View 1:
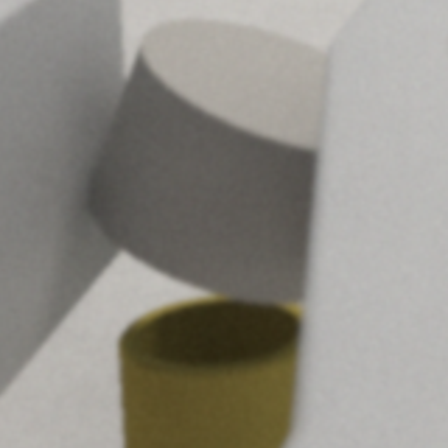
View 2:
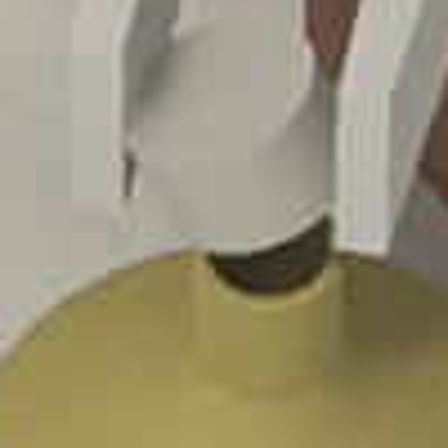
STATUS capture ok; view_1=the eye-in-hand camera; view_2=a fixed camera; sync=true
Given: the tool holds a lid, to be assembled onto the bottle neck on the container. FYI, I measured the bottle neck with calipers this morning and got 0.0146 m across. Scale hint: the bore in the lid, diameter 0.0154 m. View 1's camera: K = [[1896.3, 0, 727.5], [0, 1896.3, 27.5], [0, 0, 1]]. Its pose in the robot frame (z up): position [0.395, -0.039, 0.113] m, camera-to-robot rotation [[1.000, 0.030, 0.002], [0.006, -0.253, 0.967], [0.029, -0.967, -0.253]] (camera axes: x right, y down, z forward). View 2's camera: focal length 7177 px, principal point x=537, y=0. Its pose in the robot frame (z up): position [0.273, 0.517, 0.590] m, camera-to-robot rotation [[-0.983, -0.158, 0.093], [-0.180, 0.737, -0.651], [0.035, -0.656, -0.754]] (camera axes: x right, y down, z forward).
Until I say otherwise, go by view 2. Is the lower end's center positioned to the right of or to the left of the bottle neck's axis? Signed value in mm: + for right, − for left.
-0.5
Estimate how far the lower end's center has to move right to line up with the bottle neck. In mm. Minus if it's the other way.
0.5
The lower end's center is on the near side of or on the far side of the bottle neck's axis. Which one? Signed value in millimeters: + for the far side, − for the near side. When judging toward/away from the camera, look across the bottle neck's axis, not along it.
1.8
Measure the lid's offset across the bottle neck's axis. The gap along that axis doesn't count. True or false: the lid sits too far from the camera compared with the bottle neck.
True
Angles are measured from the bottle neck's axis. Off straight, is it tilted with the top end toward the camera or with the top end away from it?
Top away
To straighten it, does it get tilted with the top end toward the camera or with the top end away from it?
Top toward
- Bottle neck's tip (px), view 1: x=220, y=330
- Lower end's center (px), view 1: x=221, y=231
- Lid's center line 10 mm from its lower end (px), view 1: x=268, y=111
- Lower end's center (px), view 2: x=262, y=177
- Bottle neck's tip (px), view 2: x=267, y=248
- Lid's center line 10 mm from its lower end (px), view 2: x=224, y=107
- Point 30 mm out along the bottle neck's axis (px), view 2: x=269, y=44
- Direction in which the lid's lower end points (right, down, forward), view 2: [0.33, 0.68, 0.65]
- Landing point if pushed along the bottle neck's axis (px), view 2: x=262, y=234
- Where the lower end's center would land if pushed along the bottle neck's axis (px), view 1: x=226, y=340
